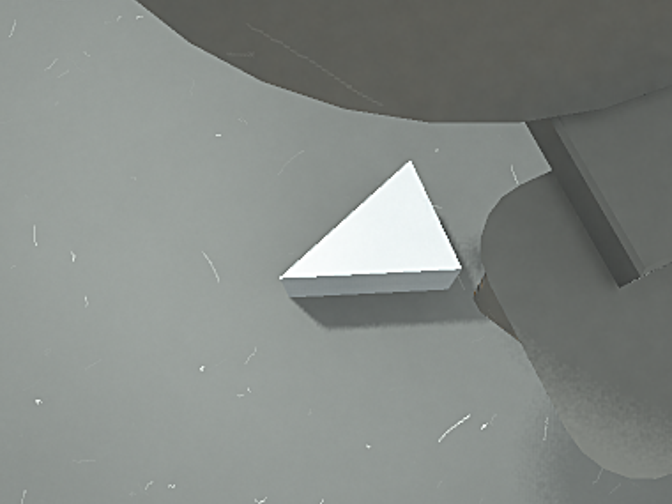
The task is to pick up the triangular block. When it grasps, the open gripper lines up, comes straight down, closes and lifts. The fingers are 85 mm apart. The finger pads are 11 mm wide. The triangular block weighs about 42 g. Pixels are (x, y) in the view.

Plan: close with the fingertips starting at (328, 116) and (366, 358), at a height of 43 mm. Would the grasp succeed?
No
